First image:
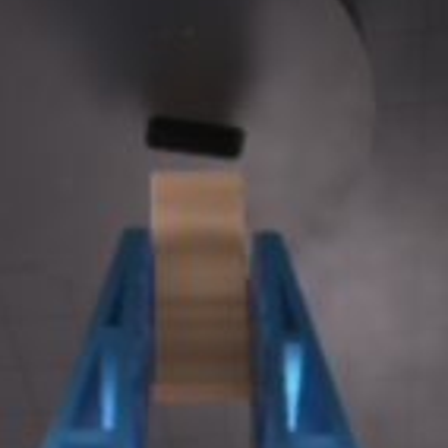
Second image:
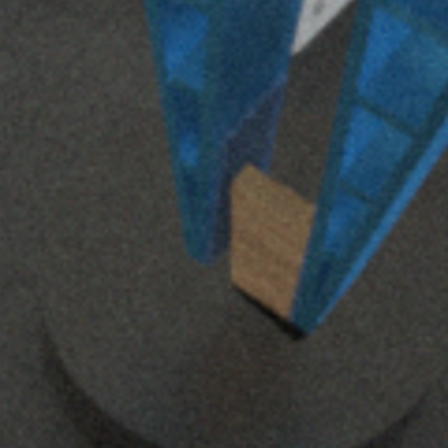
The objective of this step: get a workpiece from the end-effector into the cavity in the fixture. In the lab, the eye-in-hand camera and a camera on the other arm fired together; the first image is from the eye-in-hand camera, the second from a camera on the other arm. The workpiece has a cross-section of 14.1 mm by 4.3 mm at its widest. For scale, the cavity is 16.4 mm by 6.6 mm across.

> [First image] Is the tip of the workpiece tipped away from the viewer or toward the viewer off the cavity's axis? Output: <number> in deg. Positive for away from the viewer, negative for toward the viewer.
-11

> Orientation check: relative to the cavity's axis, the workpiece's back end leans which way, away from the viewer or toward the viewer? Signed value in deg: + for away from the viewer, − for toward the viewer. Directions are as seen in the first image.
11

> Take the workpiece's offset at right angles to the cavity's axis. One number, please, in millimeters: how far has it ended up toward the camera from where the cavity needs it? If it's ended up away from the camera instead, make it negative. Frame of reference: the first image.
-2.9 mm

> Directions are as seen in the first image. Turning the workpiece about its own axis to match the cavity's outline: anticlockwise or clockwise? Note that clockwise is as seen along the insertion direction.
Clockwise
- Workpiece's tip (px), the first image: (196, 180)
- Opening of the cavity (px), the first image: (195, 138)
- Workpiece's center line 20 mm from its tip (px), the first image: (199, 278)
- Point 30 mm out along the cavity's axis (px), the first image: (199, 257)
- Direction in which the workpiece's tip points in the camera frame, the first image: [-0.03, -0.84, 0.55]
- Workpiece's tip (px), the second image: (272, 293)
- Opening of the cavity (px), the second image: (275, 302)
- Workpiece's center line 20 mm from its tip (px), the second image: (275, 250)
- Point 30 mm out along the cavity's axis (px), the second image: (300, 211)
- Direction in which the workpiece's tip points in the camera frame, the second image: [0.06, 0.29, 0.96]
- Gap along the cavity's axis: 7.5 mm
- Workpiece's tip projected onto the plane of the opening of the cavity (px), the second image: (266, 314)
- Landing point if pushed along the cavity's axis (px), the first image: (195, 153)
